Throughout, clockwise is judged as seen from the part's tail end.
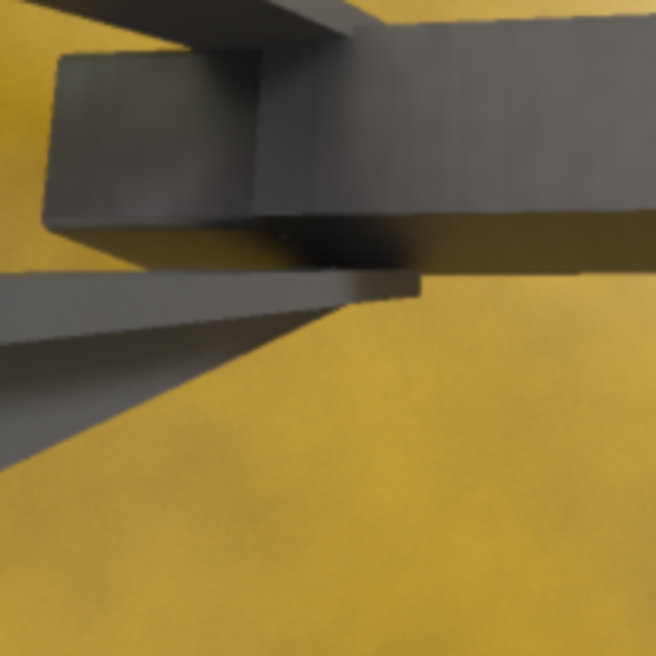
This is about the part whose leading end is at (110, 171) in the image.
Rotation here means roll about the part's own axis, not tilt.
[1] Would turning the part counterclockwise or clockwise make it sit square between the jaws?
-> Counterclockwise
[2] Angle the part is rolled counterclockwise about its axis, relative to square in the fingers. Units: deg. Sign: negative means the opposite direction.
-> -11
